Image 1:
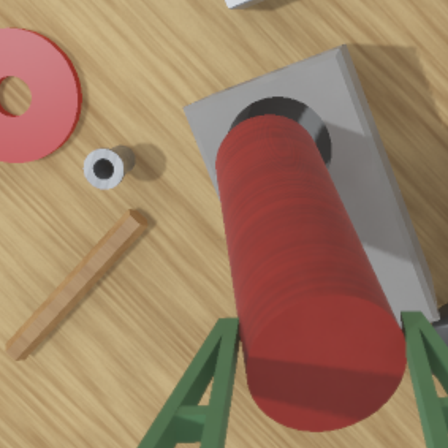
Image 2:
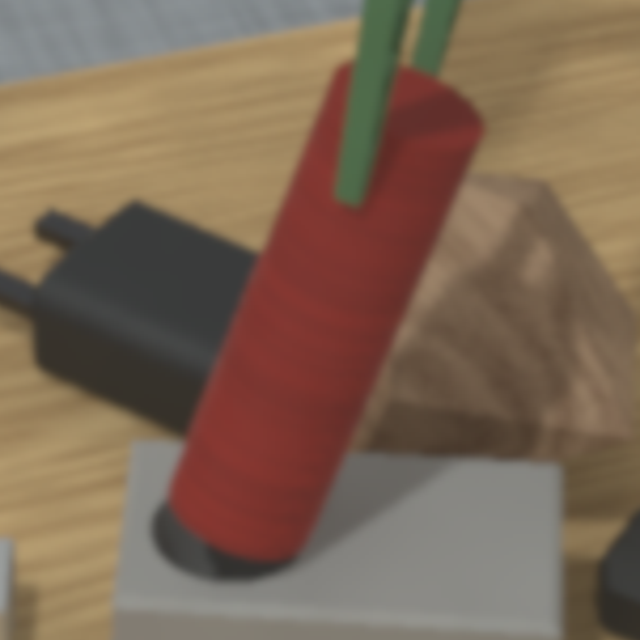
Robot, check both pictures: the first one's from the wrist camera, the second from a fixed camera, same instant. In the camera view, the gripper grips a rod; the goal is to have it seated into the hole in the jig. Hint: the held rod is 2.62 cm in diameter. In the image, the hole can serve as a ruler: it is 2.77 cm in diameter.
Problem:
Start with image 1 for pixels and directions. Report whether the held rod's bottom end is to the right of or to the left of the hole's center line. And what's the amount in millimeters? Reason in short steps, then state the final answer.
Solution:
Tip at (267, 163), hole at (278, 149)
Gap along the axis ≈ 6.7 mm
Pushed straight in, it lands at (271, 159)
Its miss has a component of 7.5 px to the left
Scale that way ≈ 3.83 px/mm
Offset = 7.5 / 3.83 = 2.0 mm
So: Left, 2.0 mm
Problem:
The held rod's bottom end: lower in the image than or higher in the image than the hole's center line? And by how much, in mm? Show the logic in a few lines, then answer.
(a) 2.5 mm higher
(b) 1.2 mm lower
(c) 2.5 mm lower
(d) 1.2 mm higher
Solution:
Tip at (267, 163), hole at (278, 149)
Gap along the axis ≈ 6.7 mm
Pushed straight in, it lands at (271, 159)
Its miss has a component of 9.6 px toward the bottom of the picture
Scale that way ≈ 3.81 px/mm
Offset = 9.6 / 3.81 = 2.5 mm
So: c
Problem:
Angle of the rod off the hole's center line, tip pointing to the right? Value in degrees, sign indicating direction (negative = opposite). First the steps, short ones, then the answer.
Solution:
Tip at (267, 163)
50 mm back along its center line: (296, 262)
If it were straight, that would be at (232, 209)
The difference has a component of 61.7 px to the right
At about 5.11 px/mm, that's 61.7 / 5.11 = 12.1 mm
Its rear end leans asin(12.1 / 50) = 14° that way, so its tip points to the left
So: -14
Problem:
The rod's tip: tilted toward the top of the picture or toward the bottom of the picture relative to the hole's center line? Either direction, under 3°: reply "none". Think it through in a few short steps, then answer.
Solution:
Tip at (267, 163)
50 mm back along its center line: (296, 262)
If it were straight, that would be at (232, 209)
The difference has a component of 55.3 px toward the bottom of the picture
At about 5.0 px/mm, that's 55.3 / 5.0 = 11.1 mm
Its rear end leans asin(11.1 / 50) = 13° that way, so its tip points toward the top of the picture
So: Up
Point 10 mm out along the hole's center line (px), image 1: (273, 156)
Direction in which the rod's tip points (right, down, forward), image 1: [-0.16, -0.37, 0.91]
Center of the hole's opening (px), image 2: (229, 529)
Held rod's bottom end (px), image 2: (239, 511)
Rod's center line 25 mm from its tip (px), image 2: (287, 395)
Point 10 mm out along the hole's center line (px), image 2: (231, 486)
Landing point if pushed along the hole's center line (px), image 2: (238, 540)
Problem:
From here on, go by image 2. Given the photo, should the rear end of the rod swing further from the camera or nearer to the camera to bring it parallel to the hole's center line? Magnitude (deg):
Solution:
Nearer, 8°
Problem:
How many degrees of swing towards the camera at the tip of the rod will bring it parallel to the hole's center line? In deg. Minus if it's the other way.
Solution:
-8
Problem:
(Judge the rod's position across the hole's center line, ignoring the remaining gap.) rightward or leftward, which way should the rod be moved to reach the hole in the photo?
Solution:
leftward
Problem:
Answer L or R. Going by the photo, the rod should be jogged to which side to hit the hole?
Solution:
L
